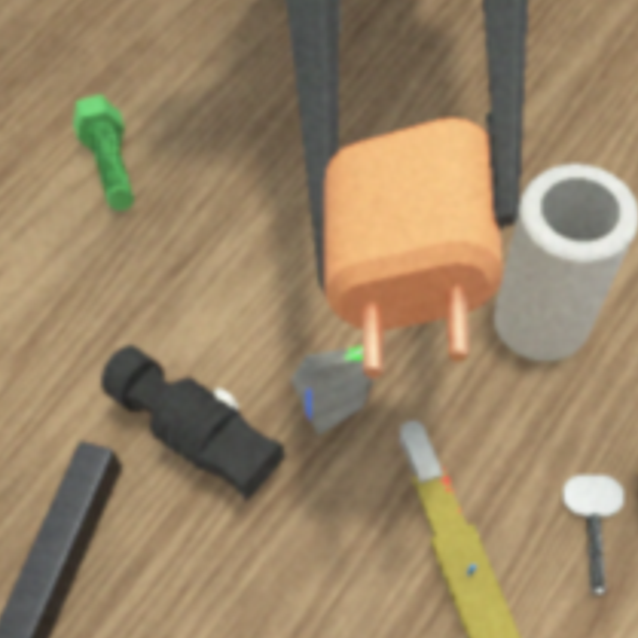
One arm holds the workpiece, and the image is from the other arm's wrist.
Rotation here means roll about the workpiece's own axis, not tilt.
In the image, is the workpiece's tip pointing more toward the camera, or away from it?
Toward
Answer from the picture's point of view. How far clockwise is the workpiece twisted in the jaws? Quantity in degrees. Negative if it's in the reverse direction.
12
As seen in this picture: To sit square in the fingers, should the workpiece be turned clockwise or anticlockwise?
Anticlockwise
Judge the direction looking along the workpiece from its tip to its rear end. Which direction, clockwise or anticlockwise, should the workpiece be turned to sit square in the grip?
Anticlockwise
